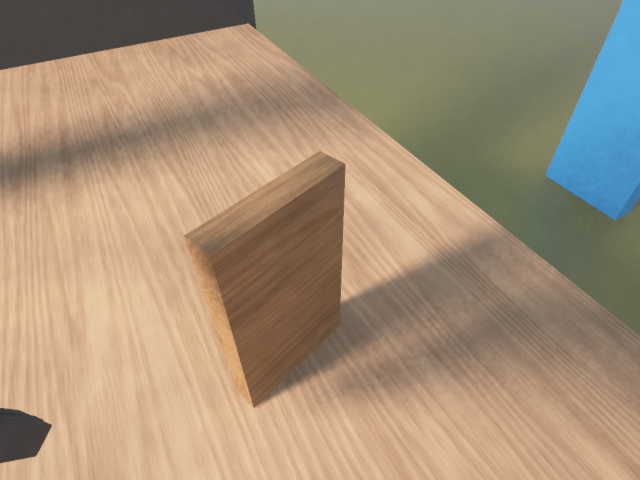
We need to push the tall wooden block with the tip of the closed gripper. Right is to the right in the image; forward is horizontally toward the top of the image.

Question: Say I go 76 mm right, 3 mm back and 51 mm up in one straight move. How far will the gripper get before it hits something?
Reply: All the way
